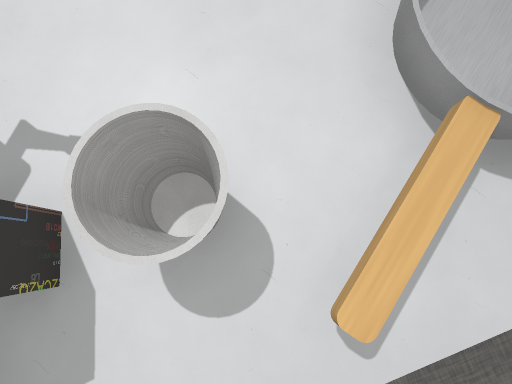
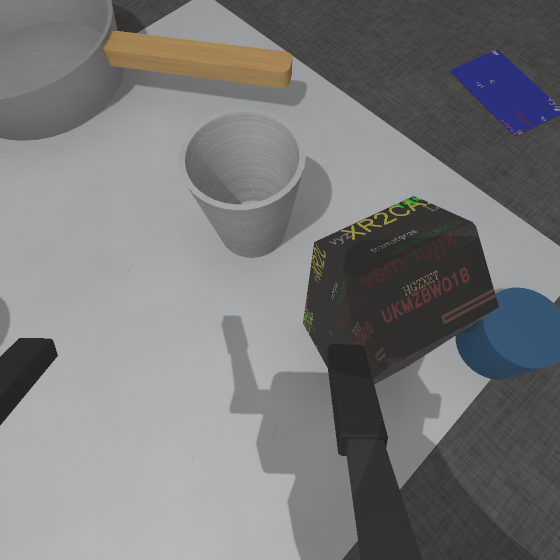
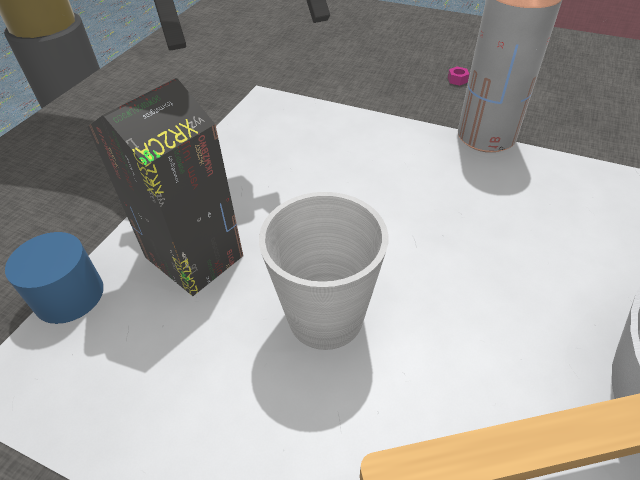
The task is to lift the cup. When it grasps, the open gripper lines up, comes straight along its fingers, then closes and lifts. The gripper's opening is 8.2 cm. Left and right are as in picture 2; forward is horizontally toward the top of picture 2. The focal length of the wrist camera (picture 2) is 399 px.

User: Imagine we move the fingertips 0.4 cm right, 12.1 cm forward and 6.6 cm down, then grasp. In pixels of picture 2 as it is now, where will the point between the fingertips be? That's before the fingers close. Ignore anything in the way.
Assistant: (241, 165)

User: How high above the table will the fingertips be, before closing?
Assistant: 7.5 cm

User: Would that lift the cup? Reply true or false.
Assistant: true
